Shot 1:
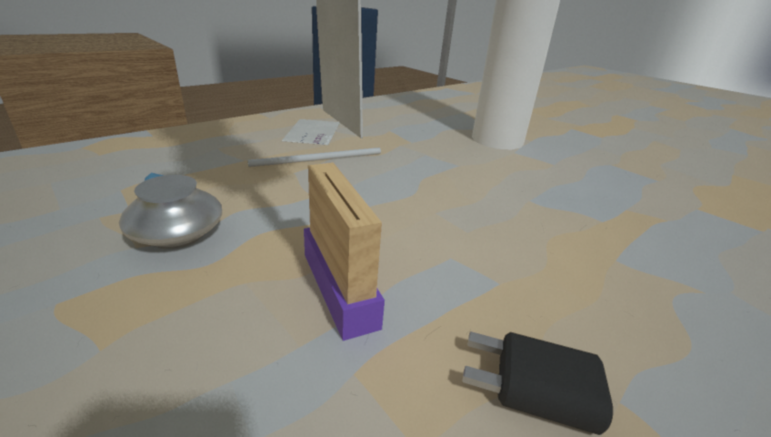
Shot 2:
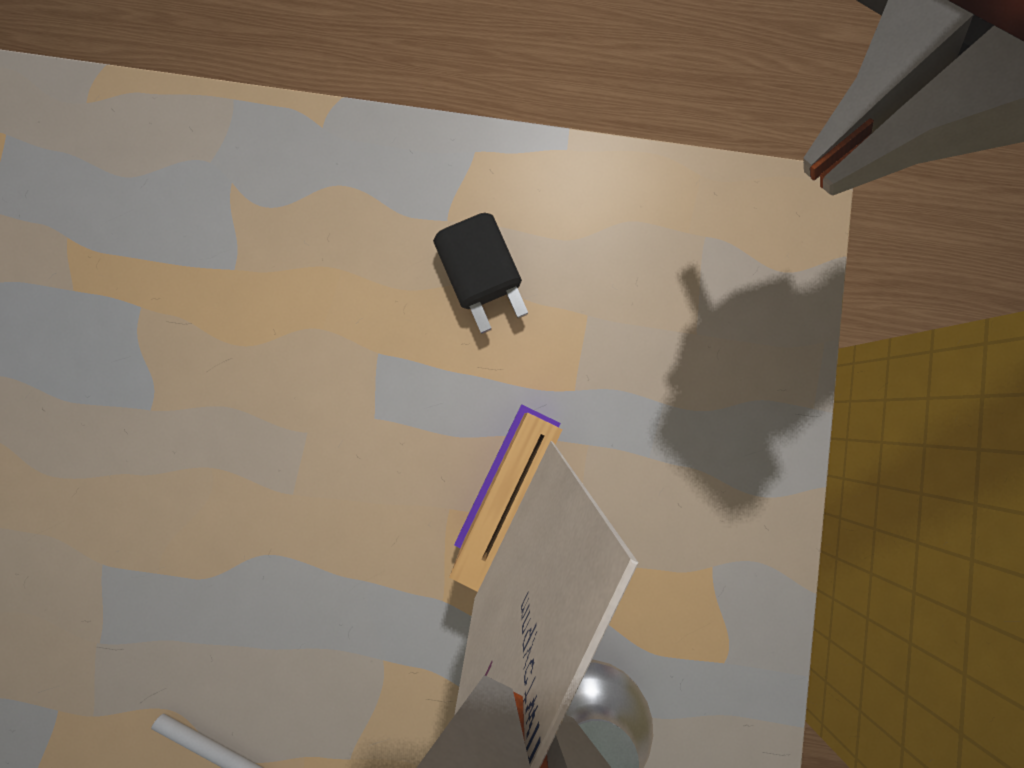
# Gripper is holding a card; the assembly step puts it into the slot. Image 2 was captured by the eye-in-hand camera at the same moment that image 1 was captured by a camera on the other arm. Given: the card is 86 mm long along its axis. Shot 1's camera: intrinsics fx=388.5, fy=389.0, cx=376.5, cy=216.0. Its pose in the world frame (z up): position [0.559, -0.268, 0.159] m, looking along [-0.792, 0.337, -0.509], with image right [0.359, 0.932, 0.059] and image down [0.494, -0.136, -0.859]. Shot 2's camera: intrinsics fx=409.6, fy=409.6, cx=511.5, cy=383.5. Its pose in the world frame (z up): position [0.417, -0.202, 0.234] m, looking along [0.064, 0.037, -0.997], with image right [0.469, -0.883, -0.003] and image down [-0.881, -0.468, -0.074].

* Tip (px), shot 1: (340,122)
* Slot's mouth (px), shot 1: (339,193)
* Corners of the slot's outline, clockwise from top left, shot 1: (322,172), (325,172), (360,218), (356,219)
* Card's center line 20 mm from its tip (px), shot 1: (338,77)
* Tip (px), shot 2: (513,519)
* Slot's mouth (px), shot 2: (513,496)
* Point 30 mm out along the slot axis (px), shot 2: (513,515)
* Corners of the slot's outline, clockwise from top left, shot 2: (540,434), (544,436), (485,560), (481,558)
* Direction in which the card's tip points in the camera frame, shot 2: [0.00, 0.00, 1.00]
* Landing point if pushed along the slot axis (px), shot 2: (513,496)
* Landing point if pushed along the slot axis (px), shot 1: (339,193)
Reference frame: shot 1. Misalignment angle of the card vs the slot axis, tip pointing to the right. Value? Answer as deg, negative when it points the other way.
3
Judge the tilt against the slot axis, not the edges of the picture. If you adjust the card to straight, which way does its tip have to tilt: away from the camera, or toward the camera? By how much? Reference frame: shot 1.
Away from the camera, 3 degrees
